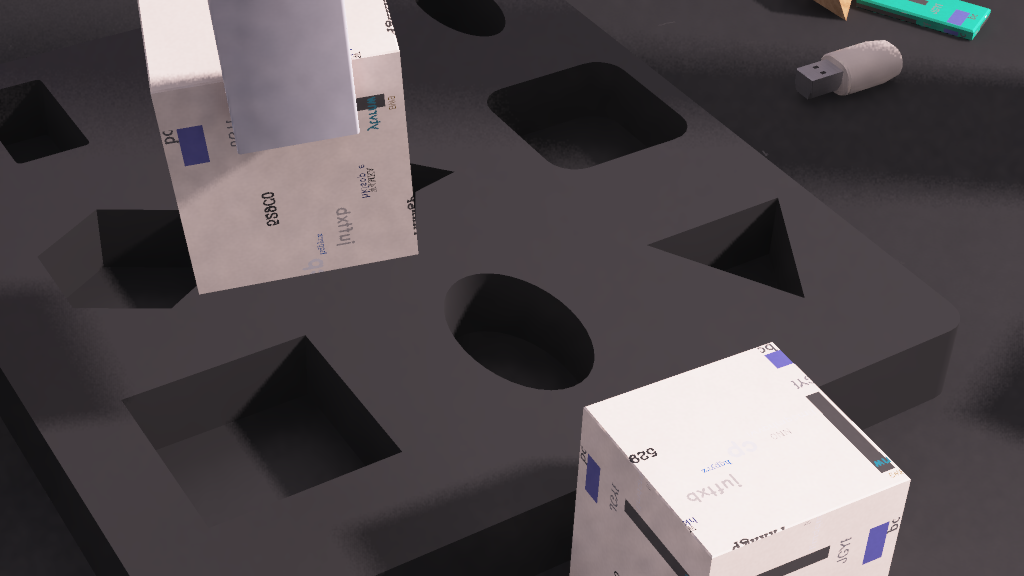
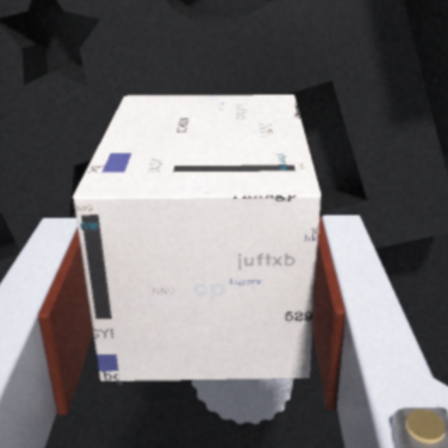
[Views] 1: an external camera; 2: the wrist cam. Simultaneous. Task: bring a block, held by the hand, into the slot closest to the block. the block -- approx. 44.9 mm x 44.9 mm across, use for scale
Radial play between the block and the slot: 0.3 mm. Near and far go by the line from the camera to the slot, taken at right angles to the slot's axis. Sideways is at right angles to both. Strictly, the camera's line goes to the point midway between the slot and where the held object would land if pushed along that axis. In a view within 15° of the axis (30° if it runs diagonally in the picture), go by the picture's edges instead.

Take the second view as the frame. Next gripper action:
Swing the block's tail end 13.1° left, pivoting on its leading end. Roll it 19.5° counterclockwise, as seen from its tail end. Move the block 19.6 mm right and 3.0 mm away from the camera. Then push it straight in.
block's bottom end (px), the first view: [293, 195]
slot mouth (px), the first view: [260, 425]
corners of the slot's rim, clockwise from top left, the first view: [121, 399], [305, 335], [402, 451], [208, 528]
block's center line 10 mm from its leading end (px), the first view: [288, 162]
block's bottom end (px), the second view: [211, 171]
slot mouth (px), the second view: [288, 159]
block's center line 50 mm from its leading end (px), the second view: [203, 275]
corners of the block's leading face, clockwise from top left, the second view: [124, 95], [293, 94], [288, 238], [138, 239]
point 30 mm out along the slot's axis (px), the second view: [277, 188]
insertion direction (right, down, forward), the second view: [0.18, -0.35, 0.92]
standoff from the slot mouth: 48.9 mm
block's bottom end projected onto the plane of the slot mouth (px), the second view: [244, 126]
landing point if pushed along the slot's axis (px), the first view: [301, 371]
